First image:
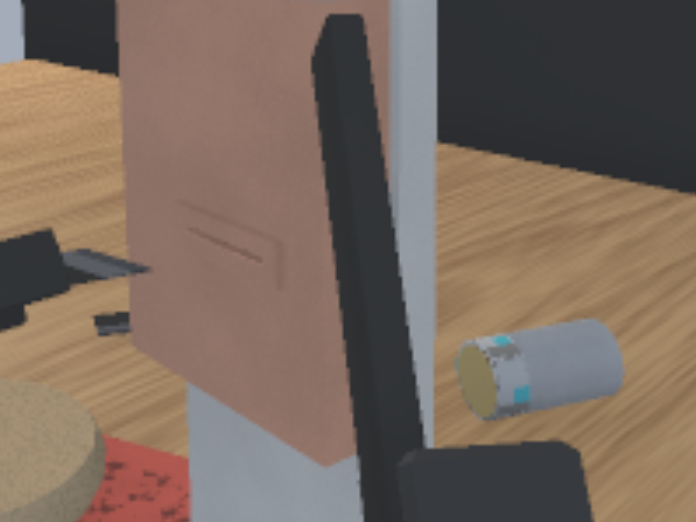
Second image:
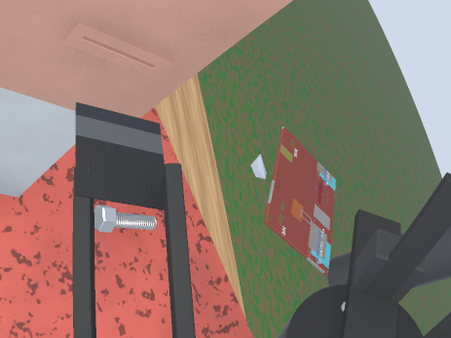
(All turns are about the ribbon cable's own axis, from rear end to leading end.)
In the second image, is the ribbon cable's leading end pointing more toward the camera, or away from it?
Away
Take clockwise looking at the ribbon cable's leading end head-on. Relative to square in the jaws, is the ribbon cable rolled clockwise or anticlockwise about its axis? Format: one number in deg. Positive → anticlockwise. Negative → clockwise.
27
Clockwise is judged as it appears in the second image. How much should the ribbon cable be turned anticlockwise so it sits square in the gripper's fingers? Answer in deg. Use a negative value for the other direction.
27
